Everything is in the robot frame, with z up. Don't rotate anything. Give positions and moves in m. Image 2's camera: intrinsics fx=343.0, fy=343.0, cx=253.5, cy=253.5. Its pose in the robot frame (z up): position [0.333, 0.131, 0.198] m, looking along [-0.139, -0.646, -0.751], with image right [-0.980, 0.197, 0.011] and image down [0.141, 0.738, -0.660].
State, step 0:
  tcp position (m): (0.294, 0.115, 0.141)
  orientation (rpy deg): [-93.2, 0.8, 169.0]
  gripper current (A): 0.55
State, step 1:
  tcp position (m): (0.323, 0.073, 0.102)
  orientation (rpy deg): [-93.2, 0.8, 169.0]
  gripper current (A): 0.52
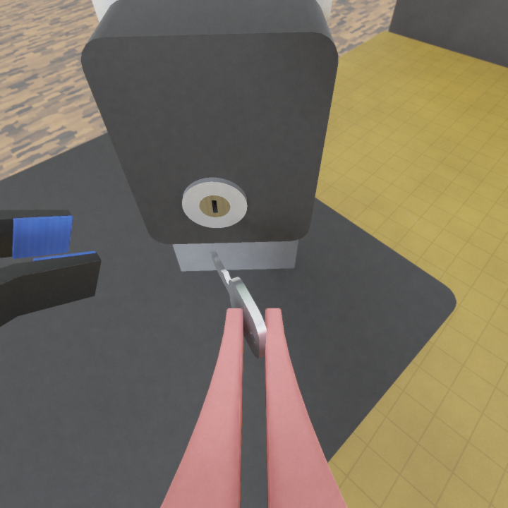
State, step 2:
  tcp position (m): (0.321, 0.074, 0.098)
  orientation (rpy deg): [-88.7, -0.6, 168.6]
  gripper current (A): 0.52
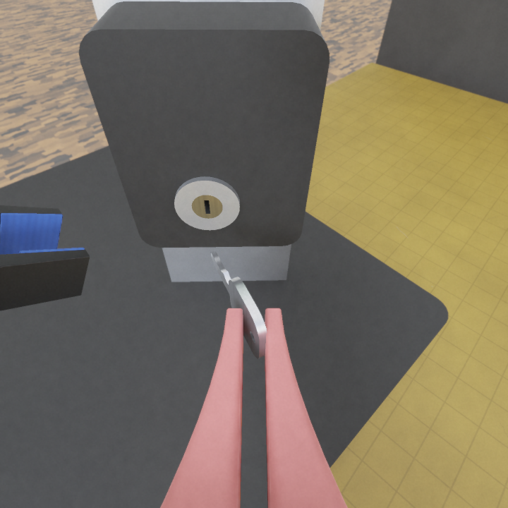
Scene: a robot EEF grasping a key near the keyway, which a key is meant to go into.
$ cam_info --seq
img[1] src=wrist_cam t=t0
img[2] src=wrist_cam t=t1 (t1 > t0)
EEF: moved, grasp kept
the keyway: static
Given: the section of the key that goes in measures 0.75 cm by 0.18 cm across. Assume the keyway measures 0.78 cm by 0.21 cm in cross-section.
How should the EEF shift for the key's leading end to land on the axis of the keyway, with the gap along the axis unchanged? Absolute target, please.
(0.325, 0.073, 0.098)
